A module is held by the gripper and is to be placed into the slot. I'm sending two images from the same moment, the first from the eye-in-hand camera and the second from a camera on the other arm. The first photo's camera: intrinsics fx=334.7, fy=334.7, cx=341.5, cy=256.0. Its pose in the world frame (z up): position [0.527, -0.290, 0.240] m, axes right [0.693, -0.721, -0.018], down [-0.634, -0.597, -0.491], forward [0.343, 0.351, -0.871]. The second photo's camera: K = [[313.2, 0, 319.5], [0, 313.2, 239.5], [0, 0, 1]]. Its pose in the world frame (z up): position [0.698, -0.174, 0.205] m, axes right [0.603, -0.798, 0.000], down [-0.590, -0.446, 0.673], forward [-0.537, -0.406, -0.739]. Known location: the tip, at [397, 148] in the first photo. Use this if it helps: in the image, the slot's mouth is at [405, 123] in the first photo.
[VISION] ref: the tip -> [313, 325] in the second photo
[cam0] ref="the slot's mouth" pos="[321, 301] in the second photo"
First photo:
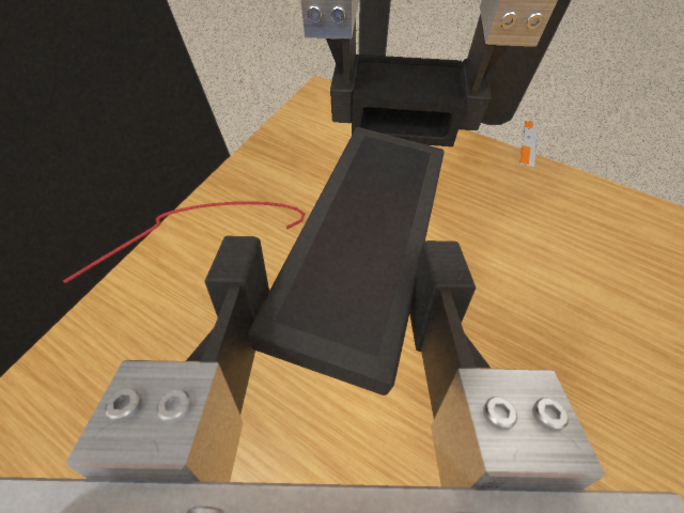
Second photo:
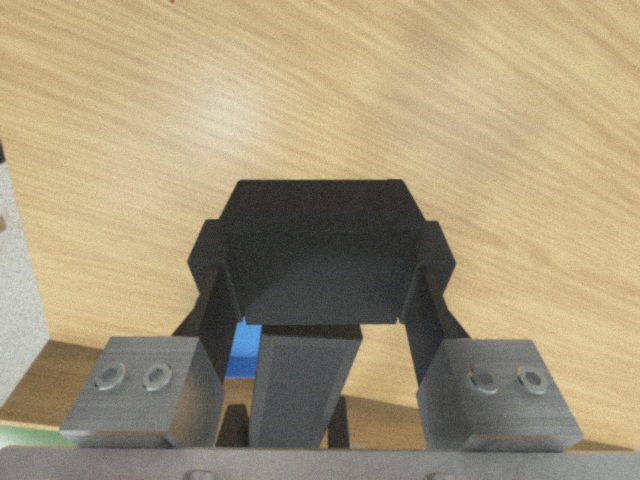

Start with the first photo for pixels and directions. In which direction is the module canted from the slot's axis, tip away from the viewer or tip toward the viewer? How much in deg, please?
2 deg away
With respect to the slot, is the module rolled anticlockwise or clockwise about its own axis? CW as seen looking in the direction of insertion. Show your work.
Across its tip, its midline runs from [355, 137] to [440, 159]
Matched to the slot, that would run from [354, 140] to [441, 156]
So it's rolled about 5° clockwise
So: clockwise
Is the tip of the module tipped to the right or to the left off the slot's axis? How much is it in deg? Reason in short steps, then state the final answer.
Tip at [397, 148]
50 mm back along its center line: [364, 236]
If it were straight, that would be at [393, 242]
The difference has a component of 29.0 px to the left
At about 3.17 px/mm, that's 29.0 / 3.17 = 9.1 mm
Its rear end leans asin(9.1 / 50) = 10° that way, so its tip points to the right
So: 10 deg right
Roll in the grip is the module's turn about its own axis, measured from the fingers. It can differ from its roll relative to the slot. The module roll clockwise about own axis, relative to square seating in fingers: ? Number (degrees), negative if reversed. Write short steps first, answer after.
Across its tip, its midline runs from [355, 137] to [440, 159]
Square in the fingers, that would run from [354, 140] to [441, 157]
So it's rolled about 4° clockwise
So: 4
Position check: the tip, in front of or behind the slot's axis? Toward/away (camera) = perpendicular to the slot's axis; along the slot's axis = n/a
behind
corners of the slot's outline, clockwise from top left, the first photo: [361, 107], [453, 114], [446, 138], [360, 132]
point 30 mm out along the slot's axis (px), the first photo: [404, 167]
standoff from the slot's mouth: 14.6 mm
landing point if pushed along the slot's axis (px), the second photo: [312, 296]
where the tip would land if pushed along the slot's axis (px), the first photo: [397, 128]
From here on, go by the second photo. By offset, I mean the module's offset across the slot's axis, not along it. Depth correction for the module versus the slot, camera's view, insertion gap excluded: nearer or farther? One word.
nearer
